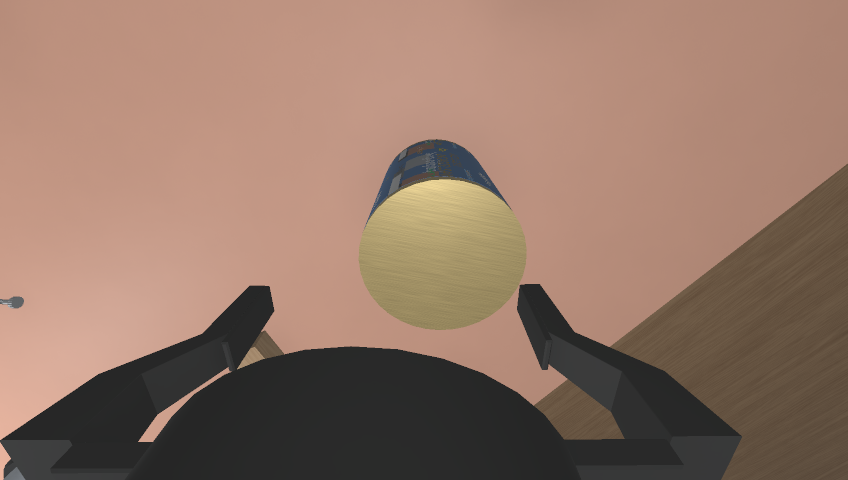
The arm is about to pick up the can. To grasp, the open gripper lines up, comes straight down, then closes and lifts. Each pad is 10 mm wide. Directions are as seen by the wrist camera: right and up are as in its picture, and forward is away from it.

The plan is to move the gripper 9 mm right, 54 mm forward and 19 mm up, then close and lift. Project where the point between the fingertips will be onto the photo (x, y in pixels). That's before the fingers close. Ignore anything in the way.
(421, 243)

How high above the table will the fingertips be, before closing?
87 mm

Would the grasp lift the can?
No.

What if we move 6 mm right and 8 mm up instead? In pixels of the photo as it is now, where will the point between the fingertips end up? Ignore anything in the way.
(412, 274)

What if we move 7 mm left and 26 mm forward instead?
(384, 287)

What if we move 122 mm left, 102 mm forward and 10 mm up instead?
(215, 257)

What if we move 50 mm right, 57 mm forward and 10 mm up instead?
(501, 260)

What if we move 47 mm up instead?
(395, 165)

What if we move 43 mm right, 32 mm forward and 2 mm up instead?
(499, 281)

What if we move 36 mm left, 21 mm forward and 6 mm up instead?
(312, 274)

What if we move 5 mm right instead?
(409, 297)
